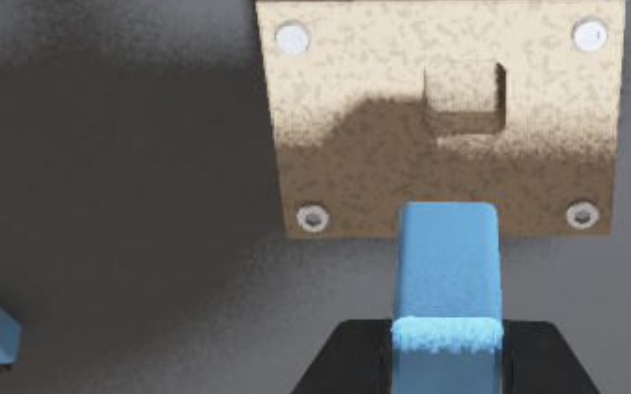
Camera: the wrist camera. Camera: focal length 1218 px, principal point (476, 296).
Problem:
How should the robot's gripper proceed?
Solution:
Roll the grasped piece 2° counterclockwise, as seen from its rear end. Move the grasped piece 2.0 mm right and 2.7 mm to the far side. Then slide it straight in.

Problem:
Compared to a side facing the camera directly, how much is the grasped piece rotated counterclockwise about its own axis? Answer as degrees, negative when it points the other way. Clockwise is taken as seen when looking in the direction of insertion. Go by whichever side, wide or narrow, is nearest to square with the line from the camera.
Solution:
0
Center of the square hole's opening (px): (465, 100)
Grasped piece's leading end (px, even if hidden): (448, 239)
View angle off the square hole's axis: 28°
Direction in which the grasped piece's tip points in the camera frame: [-0.01, -0.59, 0.81]
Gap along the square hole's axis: 44.7 mm
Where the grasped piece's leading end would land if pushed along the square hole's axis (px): (453, 85)
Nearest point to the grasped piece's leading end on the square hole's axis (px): (461, 255)
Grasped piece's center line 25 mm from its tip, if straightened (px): (443, 357)
